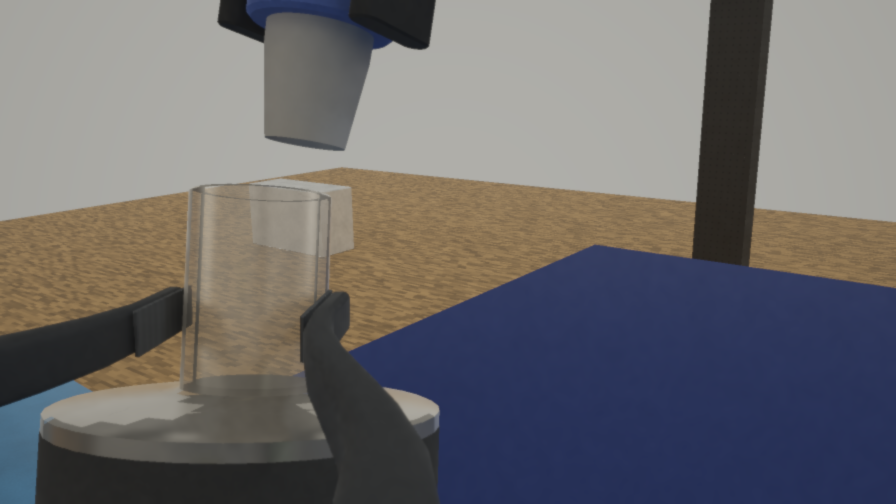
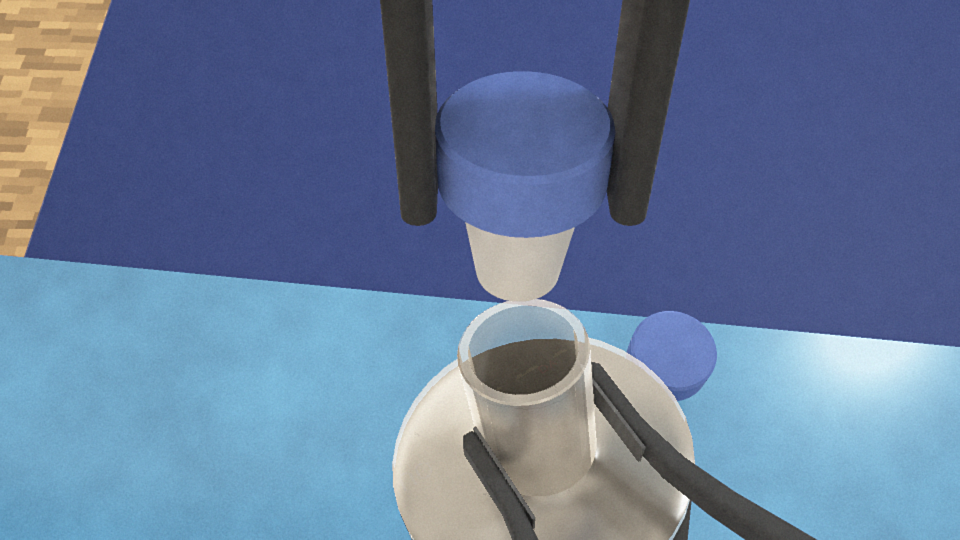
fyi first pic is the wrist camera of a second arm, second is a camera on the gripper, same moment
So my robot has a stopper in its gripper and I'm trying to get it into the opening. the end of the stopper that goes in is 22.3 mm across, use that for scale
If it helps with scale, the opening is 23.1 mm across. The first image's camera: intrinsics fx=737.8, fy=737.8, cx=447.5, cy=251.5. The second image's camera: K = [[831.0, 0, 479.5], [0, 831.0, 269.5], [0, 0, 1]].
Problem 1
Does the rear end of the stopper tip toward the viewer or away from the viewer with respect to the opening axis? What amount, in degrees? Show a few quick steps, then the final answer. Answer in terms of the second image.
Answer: If it were straight, the stopper would be seen about 43° from end-on
It's seen about 43° from end-on
Its rear end leans 43 - 43 = 0°
Final answer: 0°
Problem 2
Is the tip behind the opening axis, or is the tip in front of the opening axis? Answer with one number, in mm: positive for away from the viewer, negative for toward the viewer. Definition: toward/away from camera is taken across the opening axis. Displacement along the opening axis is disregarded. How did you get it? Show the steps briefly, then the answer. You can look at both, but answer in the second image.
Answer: The second image: tip at (517, 270), opening at (522, 348)
The first image: tip at (305, 143), opening at (262, 193)
Let g be the gap along the axis, d the offset away from the second image's camera, and s the offset to the right in the second image
s ≈ 1.5 mm
In the second image it looks 16.0 mm out along the axis: 0.61 g + 0.79 d - 0.01 s = 16.0
In the first image it looks 11.1 mm out along the axis: 0.99 g - 0.09 d + 0.08 s = 11.1
Solving: g = 12.1 mm, d = 10.9 mm
Final answer: +10.9
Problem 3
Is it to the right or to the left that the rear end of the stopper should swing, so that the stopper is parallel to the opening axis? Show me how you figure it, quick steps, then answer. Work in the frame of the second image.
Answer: Tip at (517, 270)
30 mm back along its center line: (523, 157)
If it were straight, that would be at (500, 158)
The difference has a component of 22.9 px to the right
At about 5.57 px/mm, that's 22.9 / 5.57 = 4.1 mm
Its rear end leans asin(4.1 / 30) = 8° that way, so its tip points to the left
Final answer: left
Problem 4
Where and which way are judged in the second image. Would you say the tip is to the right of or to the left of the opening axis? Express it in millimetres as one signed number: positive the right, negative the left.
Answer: +1.5
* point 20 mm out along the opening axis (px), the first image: (266, 94)
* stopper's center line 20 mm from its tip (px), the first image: (318, 50)
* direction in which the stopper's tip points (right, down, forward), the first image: [-0.14, 0.99, 0.02]
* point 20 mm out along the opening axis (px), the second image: (512, 284)
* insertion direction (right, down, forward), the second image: [0.14, 0.67, 0.73]
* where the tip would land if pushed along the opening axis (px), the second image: (523, 307)
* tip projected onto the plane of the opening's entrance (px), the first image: (302, 200)
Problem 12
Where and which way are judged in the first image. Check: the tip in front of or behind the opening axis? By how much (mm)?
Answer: 7.3 mm behind
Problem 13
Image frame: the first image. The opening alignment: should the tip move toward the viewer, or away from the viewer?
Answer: toward
